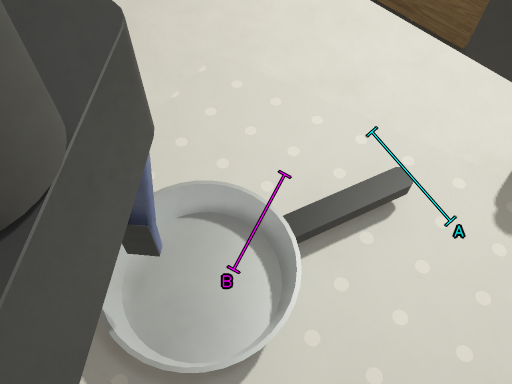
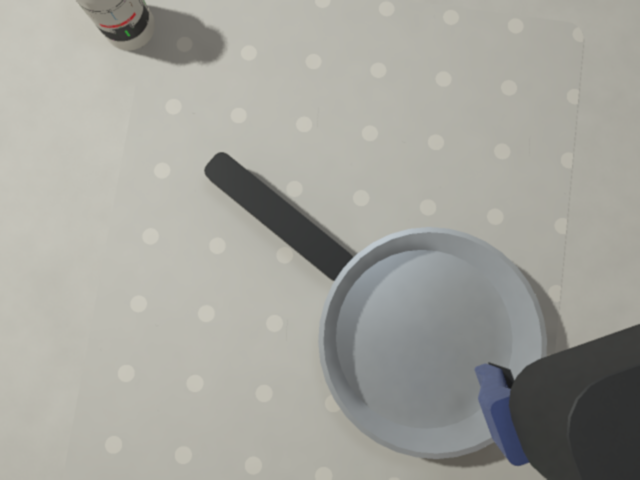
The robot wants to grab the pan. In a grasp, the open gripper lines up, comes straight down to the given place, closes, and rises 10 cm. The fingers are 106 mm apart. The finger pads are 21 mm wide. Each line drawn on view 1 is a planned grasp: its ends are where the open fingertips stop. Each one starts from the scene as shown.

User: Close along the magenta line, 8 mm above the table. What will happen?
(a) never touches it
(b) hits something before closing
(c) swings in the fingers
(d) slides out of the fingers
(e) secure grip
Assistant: c

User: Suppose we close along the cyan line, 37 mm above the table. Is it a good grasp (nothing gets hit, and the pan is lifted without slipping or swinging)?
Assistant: No.

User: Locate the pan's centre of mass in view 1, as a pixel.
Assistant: [212, 271]
